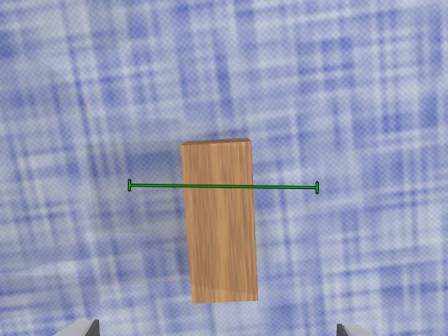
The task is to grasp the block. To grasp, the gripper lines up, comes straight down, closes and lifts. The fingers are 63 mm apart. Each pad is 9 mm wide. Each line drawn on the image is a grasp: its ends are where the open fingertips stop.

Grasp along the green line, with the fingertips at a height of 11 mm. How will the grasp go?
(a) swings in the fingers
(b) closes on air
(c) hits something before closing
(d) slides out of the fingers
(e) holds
e
